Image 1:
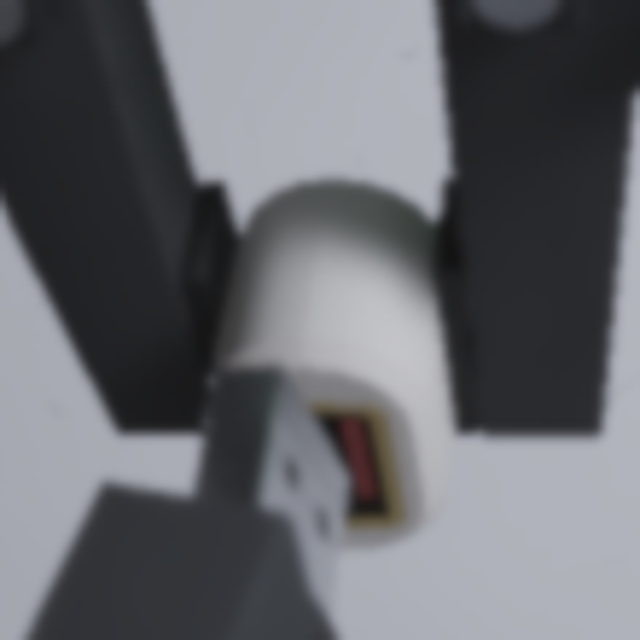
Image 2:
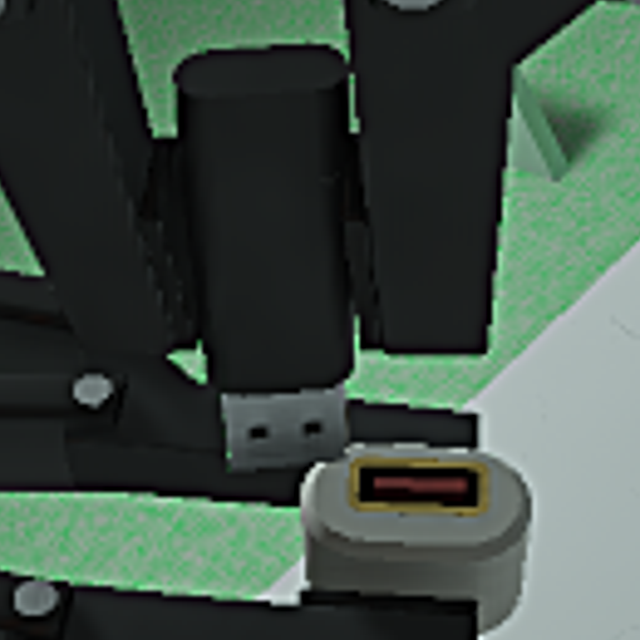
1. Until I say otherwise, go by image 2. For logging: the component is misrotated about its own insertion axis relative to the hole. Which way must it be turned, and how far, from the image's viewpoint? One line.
clockwise 11 degrees
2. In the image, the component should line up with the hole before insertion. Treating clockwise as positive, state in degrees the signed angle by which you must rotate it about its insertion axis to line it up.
+11°
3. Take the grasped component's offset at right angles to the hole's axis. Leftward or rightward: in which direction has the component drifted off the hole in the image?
Leftward
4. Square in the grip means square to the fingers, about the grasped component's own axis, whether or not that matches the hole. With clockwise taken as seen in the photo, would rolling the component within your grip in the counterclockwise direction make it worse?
Yes
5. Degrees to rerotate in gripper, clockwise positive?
+11°
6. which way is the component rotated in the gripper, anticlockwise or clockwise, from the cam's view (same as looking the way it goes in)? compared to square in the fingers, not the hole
anticlockwise
